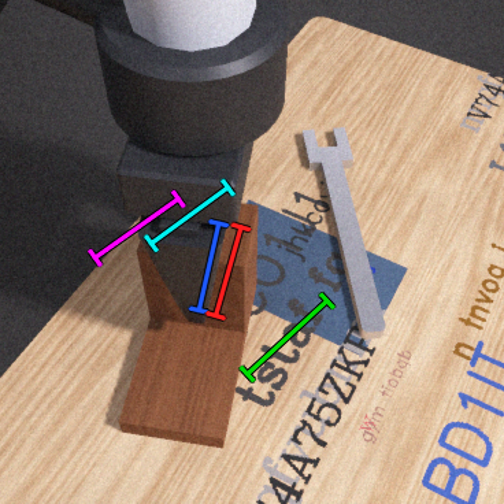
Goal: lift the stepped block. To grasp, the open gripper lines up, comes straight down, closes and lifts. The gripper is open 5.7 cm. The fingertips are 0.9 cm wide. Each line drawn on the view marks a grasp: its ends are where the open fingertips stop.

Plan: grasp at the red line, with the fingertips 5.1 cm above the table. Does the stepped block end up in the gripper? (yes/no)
yes
